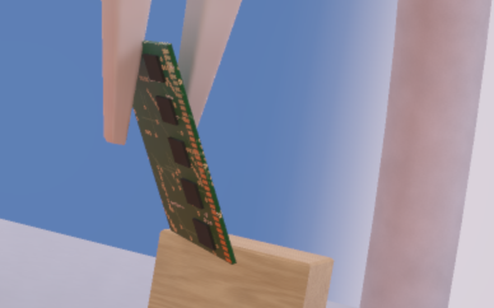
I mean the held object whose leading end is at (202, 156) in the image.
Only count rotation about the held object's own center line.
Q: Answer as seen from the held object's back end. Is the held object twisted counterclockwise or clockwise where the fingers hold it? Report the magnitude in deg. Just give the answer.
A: 28.0° clockwise
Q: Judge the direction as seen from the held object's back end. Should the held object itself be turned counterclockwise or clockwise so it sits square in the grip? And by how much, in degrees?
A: 28.0° counterclockwise
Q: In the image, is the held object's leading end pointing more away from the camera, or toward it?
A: Toward
